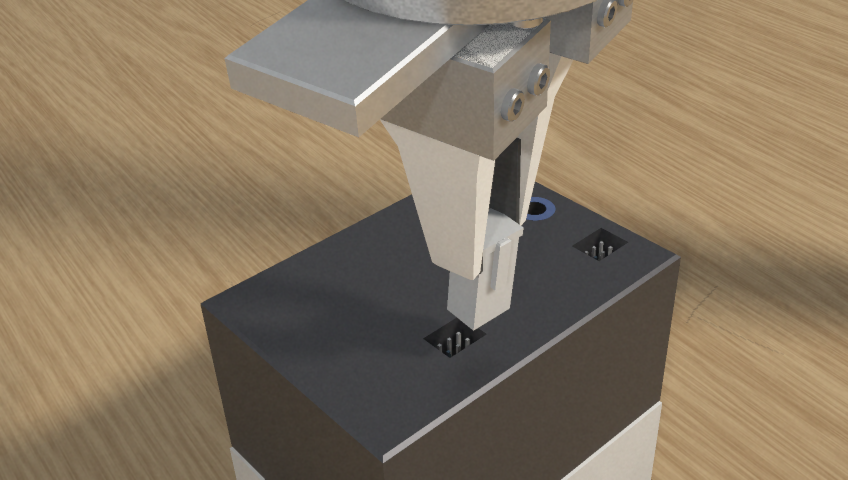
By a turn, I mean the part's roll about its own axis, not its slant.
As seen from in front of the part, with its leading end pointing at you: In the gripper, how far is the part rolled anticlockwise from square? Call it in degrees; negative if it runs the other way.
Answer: 15
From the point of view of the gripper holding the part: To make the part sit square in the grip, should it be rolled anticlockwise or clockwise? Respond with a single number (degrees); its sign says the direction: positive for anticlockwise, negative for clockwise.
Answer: 15
